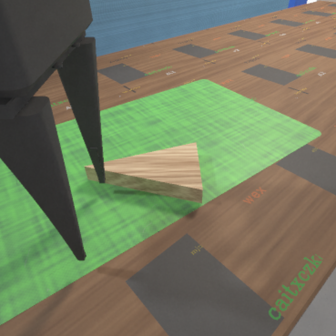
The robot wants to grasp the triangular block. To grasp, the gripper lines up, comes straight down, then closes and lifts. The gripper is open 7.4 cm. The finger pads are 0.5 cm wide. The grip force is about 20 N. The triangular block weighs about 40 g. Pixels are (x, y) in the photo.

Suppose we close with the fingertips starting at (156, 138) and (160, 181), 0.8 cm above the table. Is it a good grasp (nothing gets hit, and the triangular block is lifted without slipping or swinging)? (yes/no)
no
